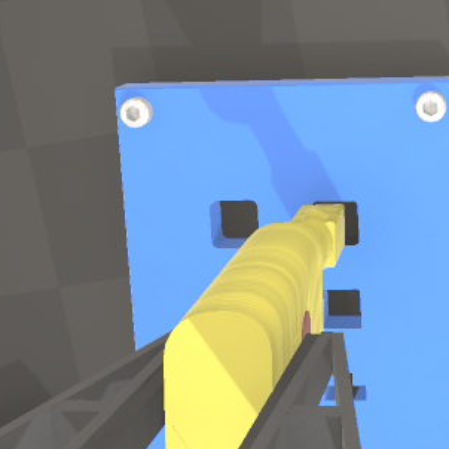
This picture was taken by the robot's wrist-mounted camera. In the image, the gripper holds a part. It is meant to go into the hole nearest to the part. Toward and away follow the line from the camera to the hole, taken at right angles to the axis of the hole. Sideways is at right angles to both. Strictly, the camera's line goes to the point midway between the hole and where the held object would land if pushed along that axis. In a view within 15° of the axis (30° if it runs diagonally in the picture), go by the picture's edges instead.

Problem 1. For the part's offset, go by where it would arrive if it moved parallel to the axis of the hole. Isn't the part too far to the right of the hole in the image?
No
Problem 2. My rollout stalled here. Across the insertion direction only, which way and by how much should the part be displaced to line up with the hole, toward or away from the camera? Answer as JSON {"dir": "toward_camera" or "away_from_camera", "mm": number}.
{"dir": "toward_camera", "mm": 2}
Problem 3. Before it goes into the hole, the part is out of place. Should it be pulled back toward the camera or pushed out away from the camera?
Pulled back
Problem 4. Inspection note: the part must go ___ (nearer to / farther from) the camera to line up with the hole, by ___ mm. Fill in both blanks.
Nearer to, 2 mm
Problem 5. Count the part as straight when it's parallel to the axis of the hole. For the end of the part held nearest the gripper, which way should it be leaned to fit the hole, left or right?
left
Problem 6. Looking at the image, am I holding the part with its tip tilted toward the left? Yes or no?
Yes
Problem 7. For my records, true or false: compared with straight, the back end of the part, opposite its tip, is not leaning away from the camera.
True
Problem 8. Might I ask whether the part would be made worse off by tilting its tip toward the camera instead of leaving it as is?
No
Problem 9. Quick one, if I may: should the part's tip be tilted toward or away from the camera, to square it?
Toward
